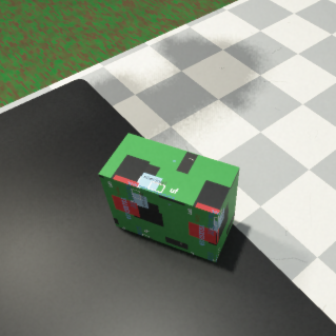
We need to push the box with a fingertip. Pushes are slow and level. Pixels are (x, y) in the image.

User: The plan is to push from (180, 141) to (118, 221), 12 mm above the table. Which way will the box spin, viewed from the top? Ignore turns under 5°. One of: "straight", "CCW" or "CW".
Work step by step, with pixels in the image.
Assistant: In the image, it goes mostly down.
The center of mass is at (172, 198). Projected to the push's height, it's at (174, 213).
The push's line passes left of the center of mass.
Pushing down, left of the center of mass, turns it counterclockwise.
Answer: CCW
